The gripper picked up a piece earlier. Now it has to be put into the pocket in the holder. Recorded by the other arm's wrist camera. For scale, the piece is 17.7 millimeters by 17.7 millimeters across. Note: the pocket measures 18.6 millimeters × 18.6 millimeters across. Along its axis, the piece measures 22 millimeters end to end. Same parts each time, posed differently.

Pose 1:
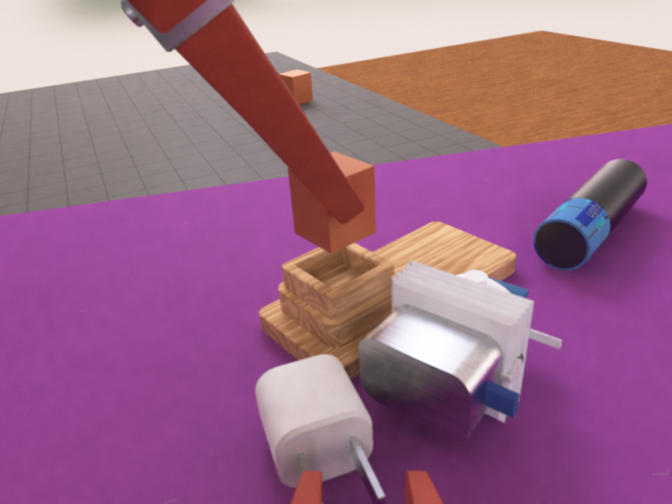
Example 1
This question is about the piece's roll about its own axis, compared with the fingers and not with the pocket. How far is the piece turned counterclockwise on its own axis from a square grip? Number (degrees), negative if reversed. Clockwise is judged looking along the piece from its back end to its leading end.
26
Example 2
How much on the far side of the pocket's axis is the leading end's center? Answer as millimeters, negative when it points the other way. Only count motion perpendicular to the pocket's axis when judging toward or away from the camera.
-0.4
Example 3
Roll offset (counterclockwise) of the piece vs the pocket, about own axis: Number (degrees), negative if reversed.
0
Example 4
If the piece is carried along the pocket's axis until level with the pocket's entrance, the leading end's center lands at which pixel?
(337, 265)
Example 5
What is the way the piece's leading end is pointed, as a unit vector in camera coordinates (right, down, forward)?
[0.06, 0.86, 0.51]

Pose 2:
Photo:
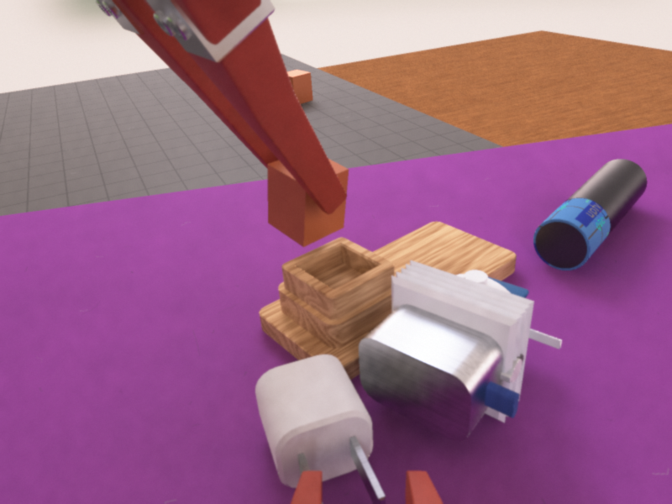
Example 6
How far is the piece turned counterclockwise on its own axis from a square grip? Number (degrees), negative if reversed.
11
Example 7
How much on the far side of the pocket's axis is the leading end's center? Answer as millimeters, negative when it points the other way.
12.7
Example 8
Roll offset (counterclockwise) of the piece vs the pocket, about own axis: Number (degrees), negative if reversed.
4
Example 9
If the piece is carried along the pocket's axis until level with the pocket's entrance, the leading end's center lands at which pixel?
(308, 247)
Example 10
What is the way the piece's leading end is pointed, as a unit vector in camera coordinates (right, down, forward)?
[-0.07, 0.81, 0.59]

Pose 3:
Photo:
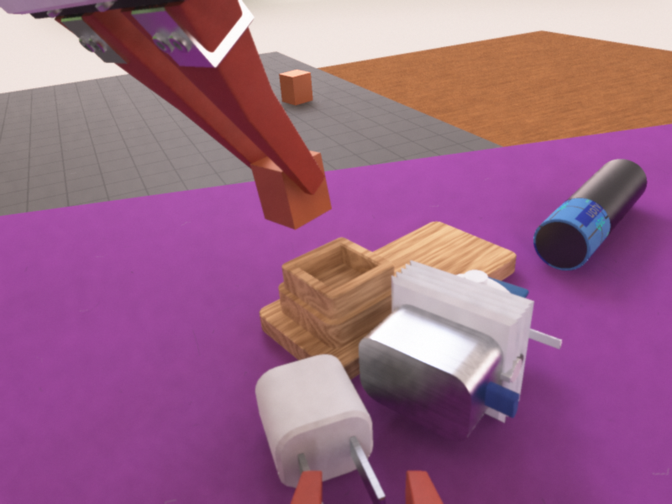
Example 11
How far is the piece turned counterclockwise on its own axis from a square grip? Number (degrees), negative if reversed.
0
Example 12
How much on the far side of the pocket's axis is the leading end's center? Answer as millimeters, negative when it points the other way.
32.2
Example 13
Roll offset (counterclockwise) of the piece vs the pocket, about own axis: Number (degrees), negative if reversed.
4
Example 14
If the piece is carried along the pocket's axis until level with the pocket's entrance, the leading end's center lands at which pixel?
(299, 221)
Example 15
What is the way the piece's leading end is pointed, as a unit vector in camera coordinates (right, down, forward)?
[0.18, 0.85, 0.49]

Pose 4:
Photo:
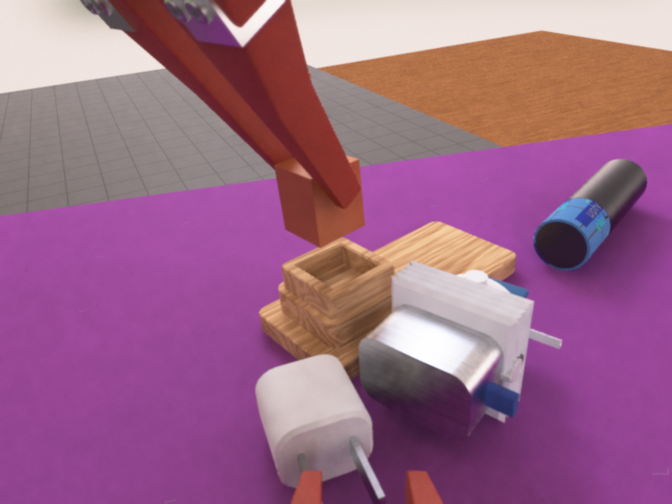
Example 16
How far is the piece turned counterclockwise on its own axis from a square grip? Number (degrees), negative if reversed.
0
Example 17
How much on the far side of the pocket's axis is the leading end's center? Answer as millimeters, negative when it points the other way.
2.3
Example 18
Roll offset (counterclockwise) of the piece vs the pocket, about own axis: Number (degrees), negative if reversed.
0
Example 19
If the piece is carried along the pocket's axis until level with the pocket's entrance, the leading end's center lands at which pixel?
(327, 261)
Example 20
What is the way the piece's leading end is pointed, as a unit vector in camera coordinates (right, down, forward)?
[0.10, 0.86, 0.51]

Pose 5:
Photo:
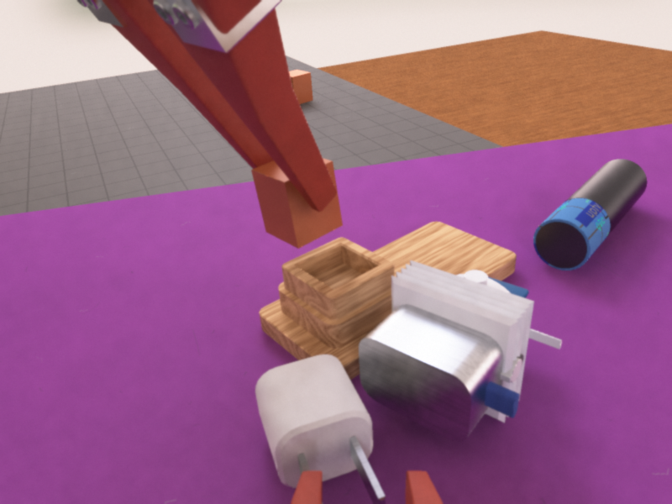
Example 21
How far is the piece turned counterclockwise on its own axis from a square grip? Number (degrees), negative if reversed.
0
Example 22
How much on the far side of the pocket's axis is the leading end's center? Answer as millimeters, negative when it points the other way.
6.7
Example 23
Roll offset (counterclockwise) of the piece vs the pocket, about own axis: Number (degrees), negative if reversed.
0
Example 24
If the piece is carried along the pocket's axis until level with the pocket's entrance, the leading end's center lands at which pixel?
(306, 256)
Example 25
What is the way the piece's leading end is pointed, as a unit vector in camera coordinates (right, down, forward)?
[0.14, 0.85, 0.50]

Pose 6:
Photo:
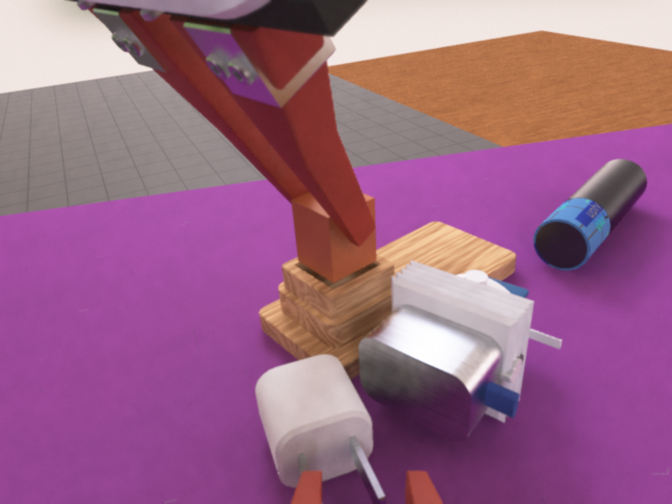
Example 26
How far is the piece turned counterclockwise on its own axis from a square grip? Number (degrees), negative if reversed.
0
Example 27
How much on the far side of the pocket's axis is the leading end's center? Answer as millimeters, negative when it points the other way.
0.0
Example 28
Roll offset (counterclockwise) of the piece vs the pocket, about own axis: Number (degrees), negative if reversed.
0
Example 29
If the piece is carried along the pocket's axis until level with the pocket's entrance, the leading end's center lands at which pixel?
(337, 264)
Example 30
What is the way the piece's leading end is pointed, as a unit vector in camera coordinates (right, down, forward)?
[0.06, 0.86, 0.51]

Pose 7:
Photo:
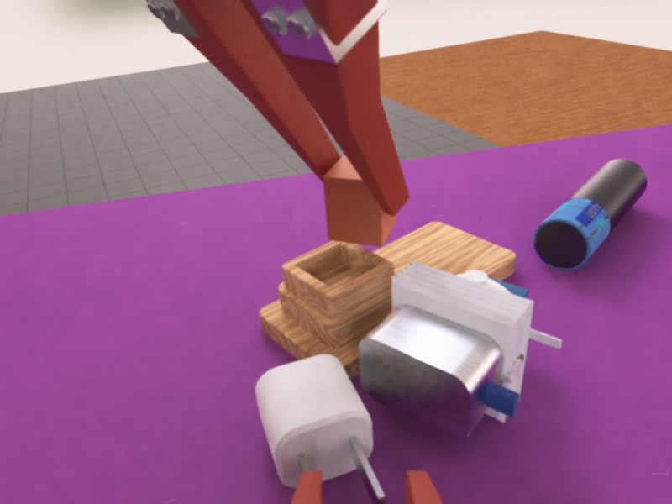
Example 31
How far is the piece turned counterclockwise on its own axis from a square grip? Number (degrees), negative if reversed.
30
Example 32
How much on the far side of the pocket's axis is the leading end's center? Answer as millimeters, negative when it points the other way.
8.5
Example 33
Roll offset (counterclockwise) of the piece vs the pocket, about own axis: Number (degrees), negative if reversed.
30
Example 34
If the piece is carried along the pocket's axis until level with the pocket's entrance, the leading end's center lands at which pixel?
(363, 249)
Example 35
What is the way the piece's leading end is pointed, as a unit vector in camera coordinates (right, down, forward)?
[0.06, 0.86, 0.51]

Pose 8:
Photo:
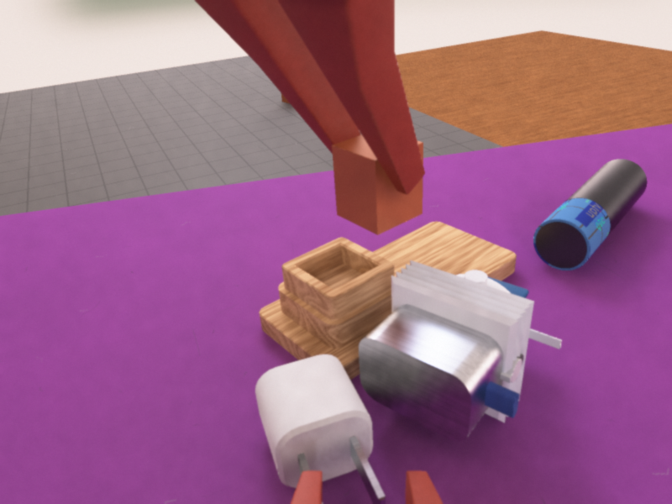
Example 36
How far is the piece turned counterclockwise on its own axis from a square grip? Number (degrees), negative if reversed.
0
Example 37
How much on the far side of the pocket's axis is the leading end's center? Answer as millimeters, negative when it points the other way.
-3.9
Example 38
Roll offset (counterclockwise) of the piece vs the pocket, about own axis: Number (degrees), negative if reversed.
-1
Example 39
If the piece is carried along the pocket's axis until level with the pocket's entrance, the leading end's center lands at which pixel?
(380, 269)
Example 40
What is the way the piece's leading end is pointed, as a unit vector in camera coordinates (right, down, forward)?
[0.07, 0.86, 0.51]
